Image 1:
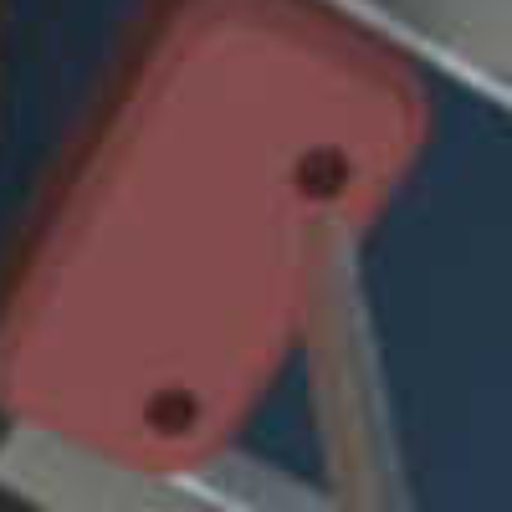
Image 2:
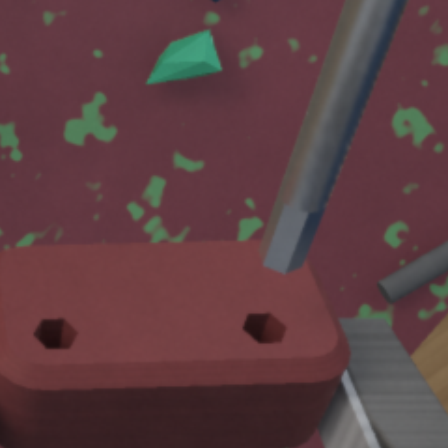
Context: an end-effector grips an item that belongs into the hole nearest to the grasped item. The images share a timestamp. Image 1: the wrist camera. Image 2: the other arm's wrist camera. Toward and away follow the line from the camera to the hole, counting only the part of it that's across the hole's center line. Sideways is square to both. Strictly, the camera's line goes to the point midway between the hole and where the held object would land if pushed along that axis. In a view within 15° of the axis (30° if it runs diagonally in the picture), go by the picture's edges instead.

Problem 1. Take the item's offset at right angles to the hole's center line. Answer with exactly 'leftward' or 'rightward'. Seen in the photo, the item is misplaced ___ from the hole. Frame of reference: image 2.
leftward

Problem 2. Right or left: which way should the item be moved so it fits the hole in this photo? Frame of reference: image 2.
right

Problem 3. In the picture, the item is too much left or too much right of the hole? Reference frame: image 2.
Too much left
